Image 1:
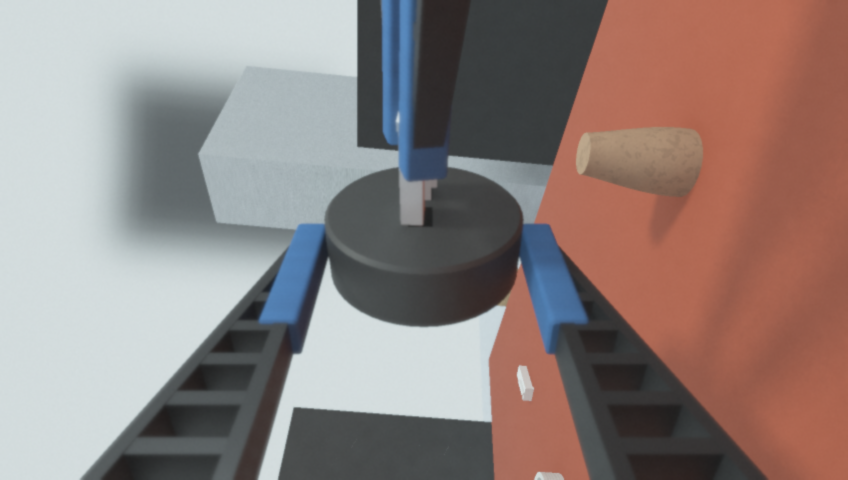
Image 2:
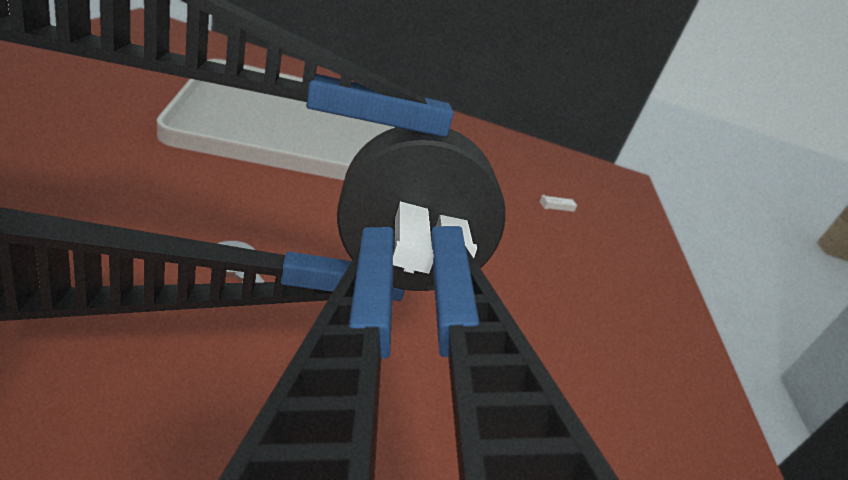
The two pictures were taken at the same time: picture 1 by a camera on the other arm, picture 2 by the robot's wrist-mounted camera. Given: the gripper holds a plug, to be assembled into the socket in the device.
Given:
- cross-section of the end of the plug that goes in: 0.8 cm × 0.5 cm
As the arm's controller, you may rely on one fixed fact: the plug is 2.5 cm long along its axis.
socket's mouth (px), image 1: (420, 216)
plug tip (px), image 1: (413, 216)
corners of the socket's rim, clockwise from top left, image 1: (408, 206), (432, 206), (433, 226), (408, 226)
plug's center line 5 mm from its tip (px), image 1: (412, 198)
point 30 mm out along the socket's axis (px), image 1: (420, 91)
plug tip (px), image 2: (411, 212)
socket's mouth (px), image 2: (410, 218)
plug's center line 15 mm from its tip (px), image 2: (412, 238)
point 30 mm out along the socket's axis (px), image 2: (412, 276)
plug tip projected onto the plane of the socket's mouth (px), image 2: (411, 212)
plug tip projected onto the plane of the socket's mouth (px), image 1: (413, 216)

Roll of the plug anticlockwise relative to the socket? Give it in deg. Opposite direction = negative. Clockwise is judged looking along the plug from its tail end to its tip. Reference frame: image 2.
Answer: -3.2

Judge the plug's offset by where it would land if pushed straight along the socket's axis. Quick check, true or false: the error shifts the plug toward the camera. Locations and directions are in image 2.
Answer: True

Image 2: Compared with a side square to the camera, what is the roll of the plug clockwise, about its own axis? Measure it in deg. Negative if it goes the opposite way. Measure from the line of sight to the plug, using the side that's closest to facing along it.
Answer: 18.3

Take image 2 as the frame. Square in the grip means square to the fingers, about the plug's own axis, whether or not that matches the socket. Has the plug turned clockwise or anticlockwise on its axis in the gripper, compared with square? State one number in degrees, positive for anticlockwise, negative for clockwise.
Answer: -17.4

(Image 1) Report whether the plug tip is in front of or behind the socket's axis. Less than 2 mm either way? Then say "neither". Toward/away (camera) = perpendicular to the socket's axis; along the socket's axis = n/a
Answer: neither
